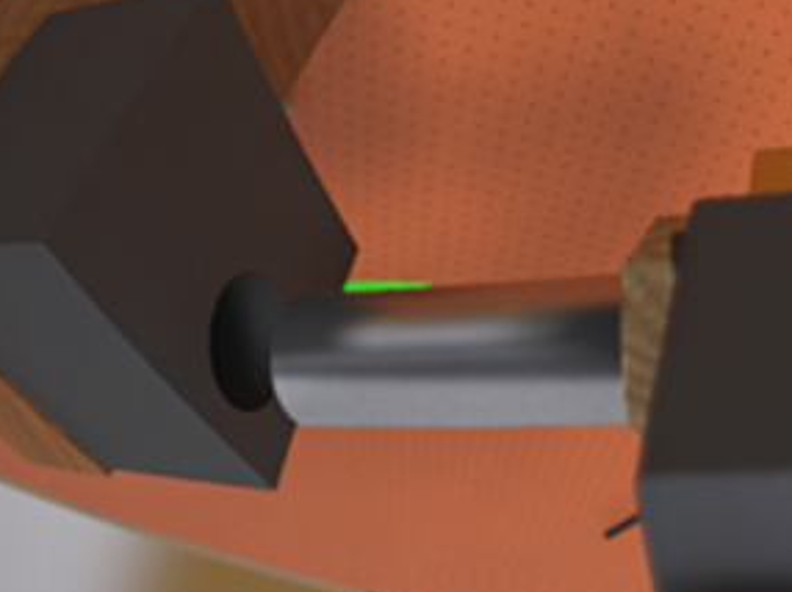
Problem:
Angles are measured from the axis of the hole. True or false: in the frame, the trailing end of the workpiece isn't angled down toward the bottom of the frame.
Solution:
True
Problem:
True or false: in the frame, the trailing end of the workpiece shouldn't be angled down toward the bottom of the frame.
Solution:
False
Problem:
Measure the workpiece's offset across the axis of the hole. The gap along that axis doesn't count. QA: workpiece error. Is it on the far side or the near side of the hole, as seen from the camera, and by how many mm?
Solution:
Near side, 3.1 mm
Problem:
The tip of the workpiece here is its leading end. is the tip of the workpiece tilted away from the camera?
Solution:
yes
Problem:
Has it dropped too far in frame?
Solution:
Yes
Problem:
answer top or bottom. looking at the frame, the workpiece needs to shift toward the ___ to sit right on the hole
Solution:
top
